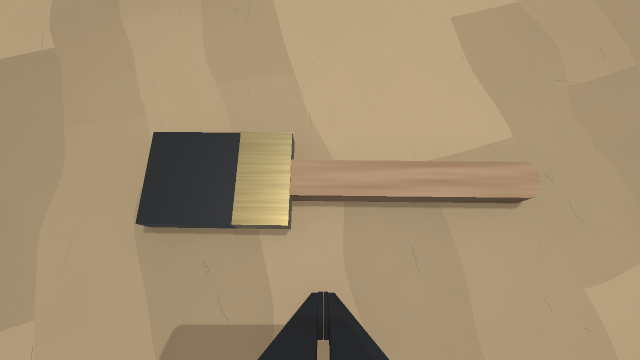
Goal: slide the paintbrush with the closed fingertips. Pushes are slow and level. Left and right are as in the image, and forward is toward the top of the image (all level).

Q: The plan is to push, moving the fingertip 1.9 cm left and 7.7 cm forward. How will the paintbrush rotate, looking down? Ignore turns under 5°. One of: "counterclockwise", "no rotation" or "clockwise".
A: no rotation

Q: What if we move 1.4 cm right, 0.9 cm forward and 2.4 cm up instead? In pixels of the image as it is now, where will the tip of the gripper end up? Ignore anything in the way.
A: (359, 279)

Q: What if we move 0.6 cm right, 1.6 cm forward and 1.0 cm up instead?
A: (338, 262)
